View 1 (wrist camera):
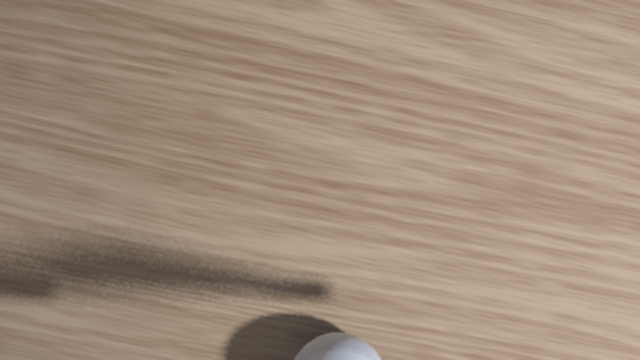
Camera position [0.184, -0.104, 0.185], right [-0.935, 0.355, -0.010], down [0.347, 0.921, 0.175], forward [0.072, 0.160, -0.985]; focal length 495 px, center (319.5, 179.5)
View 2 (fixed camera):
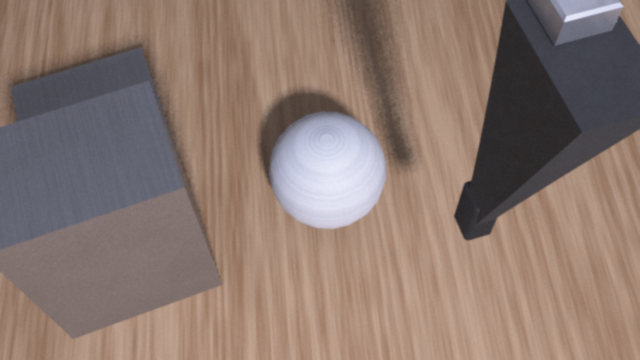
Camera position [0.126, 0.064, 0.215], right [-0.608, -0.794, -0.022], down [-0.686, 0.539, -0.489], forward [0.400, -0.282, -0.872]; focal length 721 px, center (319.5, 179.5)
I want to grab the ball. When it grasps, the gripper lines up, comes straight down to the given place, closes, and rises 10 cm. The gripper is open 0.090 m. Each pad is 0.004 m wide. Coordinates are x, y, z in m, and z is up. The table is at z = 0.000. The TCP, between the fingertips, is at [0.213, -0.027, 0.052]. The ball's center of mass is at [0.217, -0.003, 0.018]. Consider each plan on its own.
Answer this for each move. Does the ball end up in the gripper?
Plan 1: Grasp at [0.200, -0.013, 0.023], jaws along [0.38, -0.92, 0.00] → No
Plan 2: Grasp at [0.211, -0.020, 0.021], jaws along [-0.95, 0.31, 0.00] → No
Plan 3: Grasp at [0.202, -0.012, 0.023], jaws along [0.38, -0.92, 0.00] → No
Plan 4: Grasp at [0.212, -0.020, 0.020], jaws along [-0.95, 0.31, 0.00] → No
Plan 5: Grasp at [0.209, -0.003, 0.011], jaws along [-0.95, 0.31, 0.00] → Yes
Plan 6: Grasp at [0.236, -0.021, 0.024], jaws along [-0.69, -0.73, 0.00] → No
